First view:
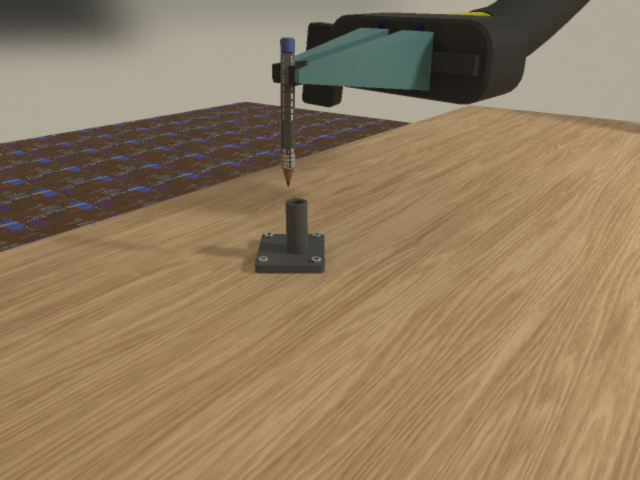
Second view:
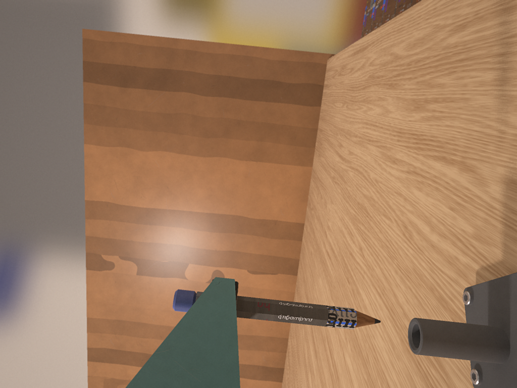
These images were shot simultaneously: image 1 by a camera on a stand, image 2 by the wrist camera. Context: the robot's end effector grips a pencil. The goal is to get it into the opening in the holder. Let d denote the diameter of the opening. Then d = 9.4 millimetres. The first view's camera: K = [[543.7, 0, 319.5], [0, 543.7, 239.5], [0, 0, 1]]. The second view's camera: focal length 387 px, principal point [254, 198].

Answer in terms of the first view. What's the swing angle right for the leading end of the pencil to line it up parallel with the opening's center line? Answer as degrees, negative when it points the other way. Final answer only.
1

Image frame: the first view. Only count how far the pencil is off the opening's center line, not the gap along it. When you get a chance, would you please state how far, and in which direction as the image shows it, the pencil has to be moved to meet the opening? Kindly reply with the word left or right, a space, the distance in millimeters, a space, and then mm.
right 5 mm

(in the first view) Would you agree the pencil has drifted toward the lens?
Yes

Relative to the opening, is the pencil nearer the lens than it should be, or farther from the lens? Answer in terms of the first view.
Nearer

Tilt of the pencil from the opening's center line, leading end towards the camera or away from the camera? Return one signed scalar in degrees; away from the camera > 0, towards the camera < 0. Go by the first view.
-5

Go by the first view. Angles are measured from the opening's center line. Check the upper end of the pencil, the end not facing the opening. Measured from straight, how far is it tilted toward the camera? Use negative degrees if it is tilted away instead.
-5°
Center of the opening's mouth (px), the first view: [296, 201]
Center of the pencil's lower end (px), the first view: [288, 186]
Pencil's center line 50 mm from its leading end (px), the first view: [287, 104]
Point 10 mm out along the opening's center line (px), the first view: [296, 186]
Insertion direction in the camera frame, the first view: [0.00, 0.92, 0.39]
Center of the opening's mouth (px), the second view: [414, 335]
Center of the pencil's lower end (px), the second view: [380, 321]
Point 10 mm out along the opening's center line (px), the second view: [390, 333]
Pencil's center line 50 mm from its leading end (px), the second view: [264, 309]
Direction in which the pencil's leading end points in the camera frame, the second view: [0.99, 0.13, 0.08]
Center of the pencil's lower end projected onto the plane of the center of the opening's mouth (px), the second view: [408, 324]
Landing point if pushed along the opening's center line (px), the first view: [288, 204]
